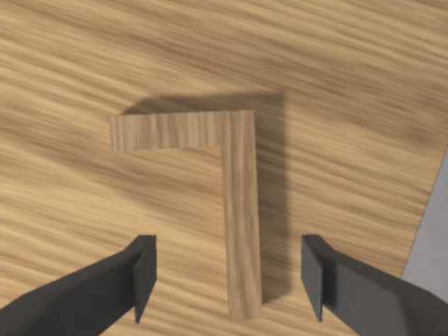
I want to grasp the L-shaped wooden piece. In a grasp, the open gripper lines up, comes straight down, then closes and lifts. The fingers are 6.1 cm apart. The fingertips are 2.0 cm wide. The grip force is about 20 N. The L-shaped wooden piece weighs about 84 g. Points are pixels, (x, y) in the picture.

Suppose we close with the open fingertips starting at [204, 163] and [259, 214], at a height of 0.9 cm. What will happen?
A finger hits the L-shaped wooden piece on the way in.
